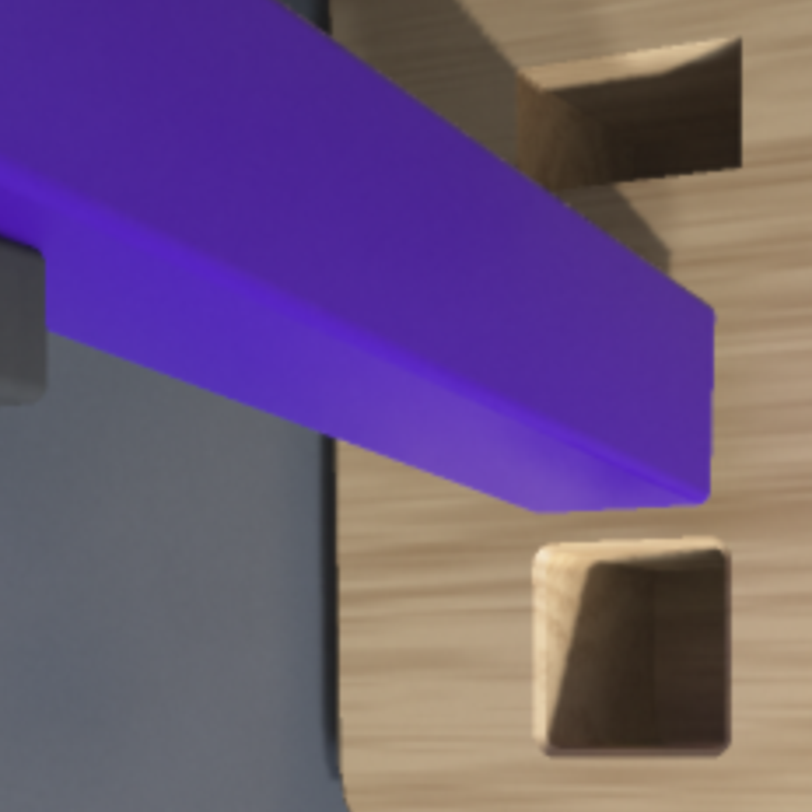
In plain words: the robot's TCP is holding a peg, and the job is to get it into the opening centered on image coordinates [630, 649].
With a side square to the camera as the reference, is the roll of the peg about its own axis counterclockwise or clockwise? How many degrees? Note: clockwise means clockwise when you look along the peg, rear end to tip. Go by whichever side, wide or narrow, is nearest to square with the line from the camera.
28 deg counterclockwise
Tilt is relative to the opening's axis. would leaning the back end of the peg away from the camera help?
no
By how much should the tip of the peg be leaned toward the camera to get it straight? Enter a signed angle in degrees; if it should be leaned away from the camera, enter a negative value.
-2°
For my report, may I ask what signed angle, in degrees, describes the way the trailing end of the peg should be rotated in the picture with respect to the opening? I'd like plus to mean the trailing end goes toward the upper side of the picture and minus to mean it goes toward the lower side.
-5°
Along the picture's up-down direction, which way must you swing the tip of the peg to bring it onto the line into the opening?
Upward
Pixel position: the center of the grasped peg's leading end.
(619, 409)
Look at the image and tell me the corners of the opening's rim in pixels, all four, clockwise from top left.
(540, 553), (722, 546), (723, 748), (542, 748)
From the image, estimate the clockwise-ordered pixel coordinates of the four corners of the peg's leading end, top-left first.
(533, 319), (715, 301), (710, 504), (527, 514)
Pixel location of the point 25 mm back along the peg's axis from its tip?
(499, 346)
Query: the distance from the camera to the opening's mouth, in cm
20.0 cm
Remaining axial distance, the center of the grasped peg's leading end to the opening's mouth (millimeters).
4.3 mm
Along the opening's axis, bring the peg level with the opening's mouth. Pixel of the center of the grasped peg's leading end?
(637, 415)
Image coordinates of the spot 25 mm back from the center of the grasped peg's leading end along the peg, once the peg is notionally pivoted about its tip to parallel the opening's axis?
(501, 370)
